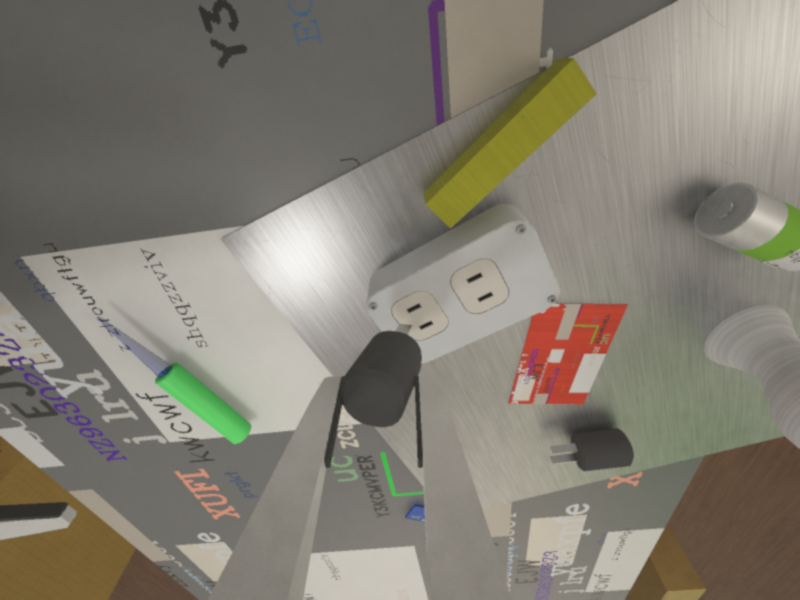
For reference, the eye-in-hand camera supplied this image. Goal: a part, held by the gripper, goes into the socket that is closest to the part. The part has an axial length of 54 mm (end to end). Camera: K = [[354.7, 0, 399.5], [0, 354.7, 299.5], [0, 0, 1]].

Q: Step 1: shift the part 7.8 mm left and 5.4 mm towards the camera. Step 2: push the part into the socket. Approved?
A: No. That move goes the wrong way. Swing the part's tail end 15° right and 13° away from the camera, pivoting on its leading end. Roll it 31° counterclockwise, as seen from its tail end. Shift the part 7.8 mm right and 5.4 mm towards the camera. Then push it straight in.
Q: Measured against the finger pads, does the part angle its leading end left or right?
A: Right
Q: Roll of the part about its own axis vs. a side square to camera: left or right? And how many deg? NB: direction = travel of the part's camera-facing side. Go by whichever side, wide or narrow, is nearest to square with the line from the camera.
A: 25° left
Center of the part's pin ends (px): (405, 336)
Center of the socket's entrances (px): (420, 316)
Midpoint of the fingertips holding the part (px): (380, 379)
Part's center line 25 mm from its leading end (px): (391, 362)
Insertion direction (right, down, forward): [-0.01, -0.55, 0.84]
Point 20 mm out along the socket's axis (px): (422, 342)
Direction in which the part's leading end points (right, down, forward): [0.26, -0.35, 0.90]
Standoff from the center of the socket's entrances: 8.8 mm
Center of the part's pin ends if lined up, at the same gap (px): (421, 327)
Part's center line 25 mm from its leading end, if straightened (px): (407, 372)
